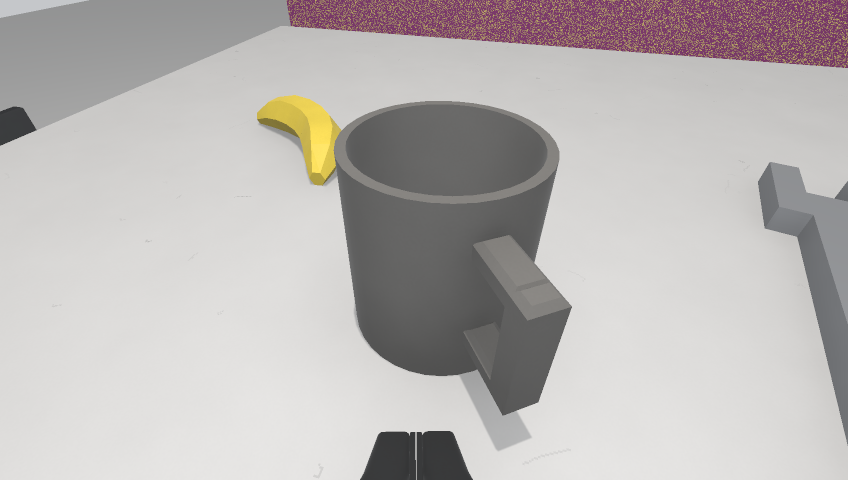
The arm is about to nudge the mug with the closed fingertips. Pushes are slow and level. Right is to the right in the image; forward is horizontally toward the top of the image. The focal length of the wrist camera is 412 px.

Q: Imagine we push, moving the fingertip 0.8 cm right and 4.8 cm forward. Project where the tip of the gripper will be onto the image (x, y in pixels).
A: [440, 326]

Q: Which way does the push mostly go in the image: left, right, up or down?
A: up

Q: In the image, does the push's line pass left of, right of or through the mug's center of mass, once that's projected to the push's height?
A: Through it

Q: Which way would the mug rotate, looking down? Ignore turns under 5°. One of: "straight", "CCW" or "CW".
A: straight
